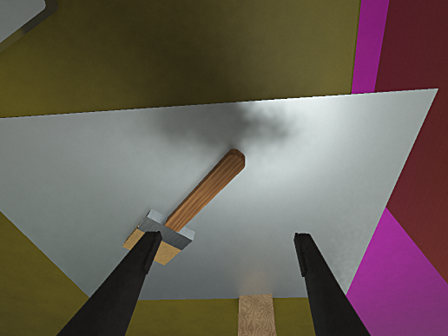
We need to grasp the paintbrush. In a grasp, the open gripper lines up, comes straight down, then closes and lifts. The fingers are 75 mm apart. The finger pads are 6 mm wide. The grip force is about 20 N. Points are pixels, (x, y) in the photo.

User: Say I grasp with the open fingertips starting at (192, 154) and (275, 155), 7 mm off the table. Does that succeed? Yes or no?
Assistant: No
